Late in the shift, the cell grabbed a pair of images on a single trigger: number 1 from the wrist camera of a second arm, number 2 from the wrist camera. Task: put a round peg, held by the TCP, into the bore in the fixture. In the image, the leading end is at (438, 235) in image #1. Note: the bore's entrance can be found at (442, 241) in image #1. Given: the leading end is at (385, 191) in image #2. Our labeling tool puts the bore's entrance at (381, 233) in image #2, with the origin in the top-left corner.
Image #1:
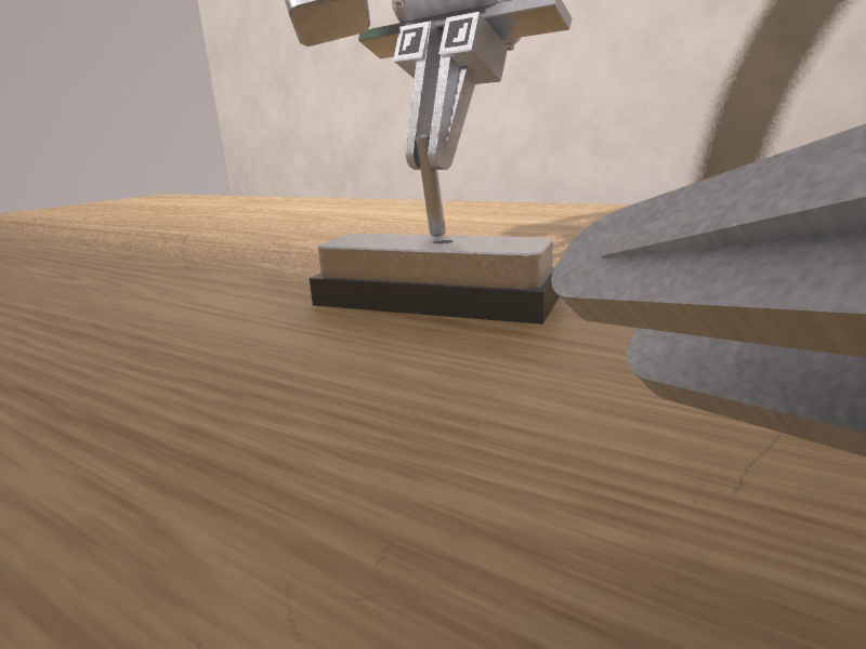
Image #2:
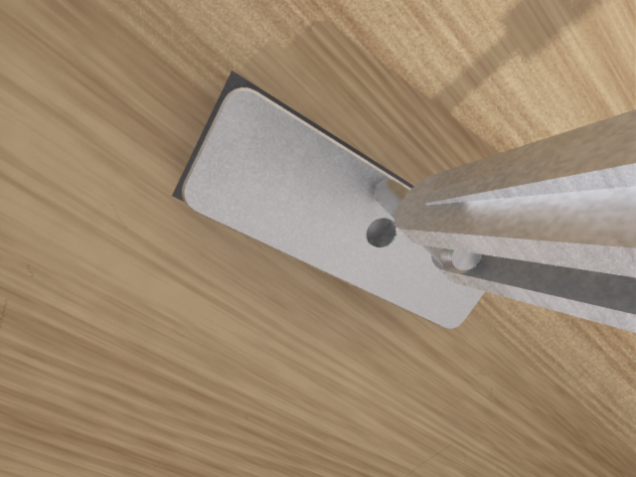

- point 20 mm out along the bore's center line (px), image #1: (440, 197)
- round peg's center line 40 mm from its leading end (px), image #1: (426, 150)
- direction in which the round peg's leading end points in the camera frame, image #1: [0.14, 0.92, 0.38]
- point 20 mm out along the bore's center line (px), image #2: (410, 257)
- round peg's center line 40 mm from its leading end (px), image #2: (447, 240)
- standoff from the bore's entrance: 0.7 mm
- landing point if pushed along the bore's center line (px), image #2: (385, 190)
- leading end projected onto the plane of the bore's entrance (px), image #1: (438, 236)

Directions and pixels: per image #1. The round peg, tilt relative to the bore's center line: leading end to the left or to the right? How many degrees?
right, 5°

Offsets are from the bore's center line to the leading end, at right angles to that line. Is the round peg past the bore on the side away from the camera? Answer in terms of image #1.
Yes

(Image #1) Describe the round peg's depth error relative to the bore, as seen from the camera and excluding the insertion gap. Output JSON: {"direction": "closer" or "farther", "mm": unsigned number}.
{"direction": "farther", "mm": 13.5}

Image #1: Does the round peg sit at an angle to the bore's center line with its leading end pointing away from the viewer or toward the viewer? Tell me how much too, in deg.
away, 3°

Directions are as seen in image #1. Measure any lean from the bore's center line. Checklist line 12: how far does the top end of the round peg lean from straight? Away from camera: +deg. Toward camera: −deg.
-3°

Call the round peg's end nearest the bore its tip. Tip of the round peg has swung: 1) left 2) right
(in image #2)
2

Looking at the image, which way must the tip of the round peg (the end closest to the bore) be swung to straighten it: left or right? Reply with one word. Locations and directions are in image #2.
left
